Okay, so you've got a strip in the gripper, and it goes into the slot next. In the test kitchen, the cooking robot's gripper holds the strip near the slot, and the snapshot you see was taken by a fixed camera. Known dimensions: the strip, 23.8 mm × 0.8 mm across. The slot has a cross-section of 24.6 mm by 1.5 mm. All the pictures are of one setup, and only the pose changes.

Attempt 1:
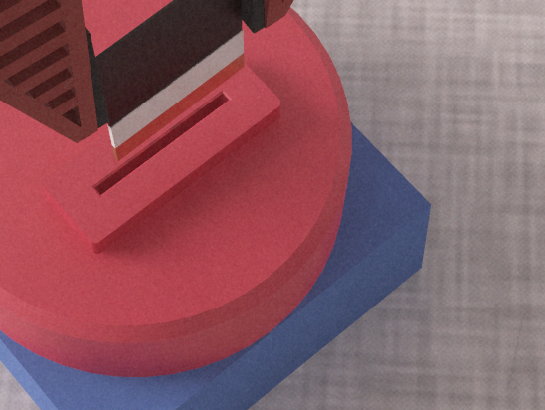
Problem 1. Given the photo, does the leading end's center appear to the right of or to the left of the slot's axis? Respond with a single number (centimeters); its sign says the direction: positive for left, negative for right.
-0.30
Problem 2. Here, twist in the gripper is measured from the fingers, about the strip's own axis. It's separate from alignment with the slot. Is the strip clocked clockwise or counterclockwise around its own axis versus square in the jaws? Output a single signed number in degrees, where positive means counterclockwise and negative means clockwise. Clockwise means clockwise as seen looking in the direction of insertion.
6
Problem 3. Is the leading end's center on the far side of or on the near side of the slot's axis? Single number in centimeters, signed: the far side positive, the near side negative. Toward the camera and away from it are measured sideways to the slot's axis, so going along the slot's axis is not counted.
0.16
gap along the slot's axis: 0.64 cm

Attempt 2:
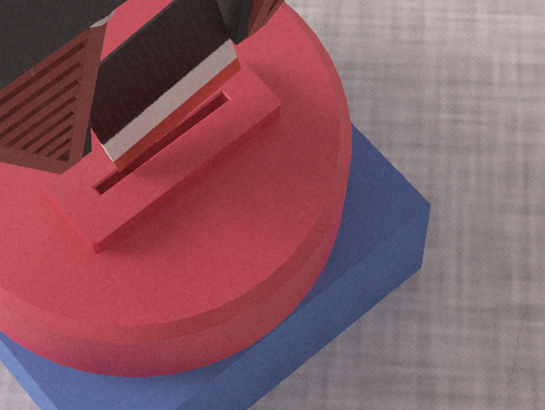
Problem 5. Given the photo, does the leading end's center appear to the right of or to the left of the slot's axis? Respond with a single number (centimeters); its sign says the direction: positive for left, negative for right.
-0.28
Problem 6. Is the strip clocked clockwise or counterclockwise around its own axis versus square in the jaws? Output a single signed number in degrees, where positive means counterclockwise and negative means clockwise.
0
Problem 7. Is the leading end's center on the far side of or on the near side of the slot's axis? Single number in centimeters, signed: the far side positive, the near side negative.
0.24
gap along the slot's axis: 0.26 cm

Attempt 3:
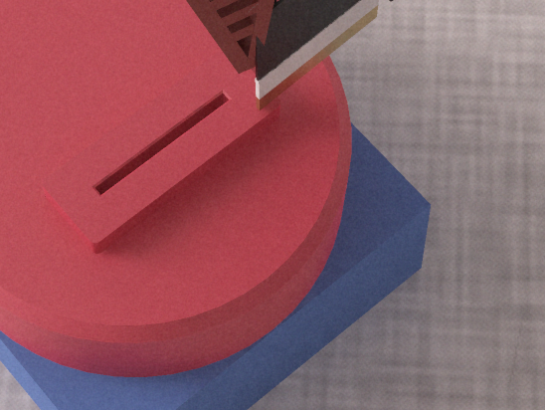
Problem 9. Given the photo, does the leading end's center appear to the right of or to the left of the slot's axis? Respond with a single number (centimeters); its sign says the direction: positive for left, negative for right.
-2.31
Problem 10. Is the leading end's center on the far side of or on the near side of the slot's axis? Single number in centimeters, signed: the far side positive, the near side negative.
1.35
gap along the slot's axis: 0.09 cm

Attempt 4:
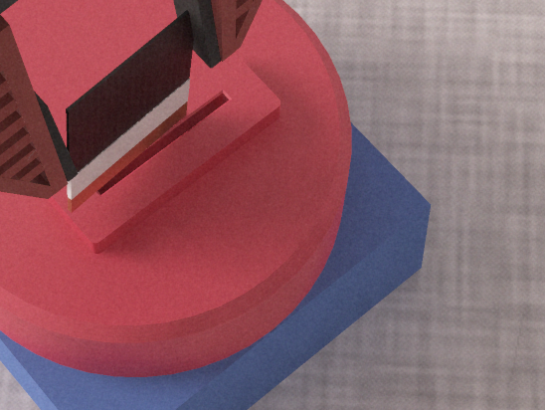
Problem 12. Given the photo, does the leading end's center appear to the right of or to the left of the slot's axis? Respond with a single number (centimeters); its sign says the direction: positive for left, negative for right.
0.54
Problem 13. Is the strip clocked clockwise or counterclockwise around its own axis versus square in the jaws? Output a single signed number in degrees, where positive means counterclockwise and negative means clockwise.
7
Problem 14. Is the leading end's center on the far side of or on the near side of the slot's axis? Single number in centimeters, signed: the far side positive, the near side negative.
-0.31
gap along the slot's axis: 0.15 cm
